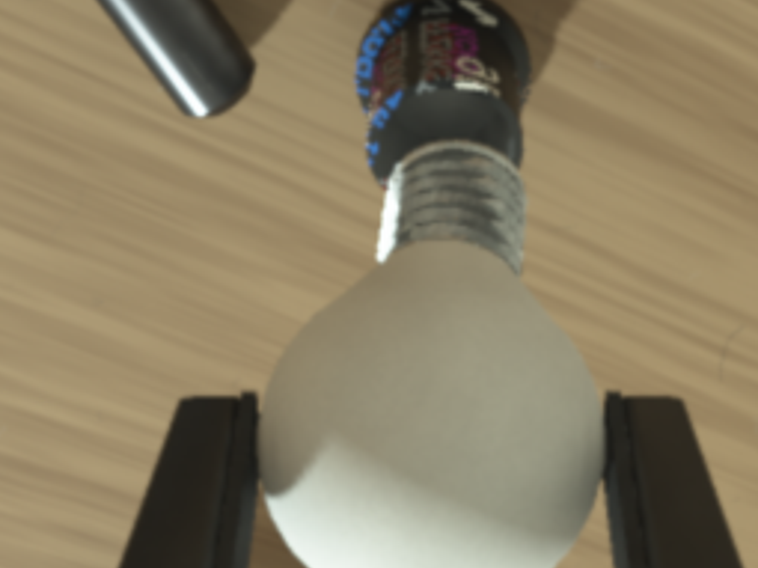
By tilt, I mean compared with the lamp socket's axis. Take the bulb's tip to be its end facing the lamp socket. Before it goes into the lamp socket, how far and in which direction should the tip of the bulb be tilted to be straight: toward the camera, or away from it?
11° away from the camera
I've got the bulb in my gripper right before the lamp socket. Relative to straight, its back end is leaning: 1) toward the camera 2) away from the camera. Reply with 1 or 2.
2
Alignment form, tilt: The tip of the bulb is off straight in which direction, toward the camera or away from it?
The tip is off straight by 11° toward the camera.
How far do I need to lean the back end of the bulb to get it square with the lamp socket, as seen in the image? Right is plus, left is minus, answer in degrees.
5°
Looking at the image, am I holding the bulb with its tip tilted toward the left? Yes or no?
No
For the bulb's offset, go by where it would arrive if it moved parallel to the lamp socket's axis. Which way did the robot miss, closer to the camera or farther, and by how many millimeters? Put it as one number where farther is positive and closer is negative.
-3 mm
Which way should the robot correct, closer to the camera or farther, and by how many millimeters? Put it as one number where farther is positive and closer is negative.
+3 mm
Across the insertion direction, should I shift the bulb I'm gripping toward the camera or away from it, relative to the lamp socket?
I should shift it away from the camera.
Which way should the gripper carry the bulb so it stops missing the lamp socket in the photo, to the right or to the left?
It should carry it to the left.
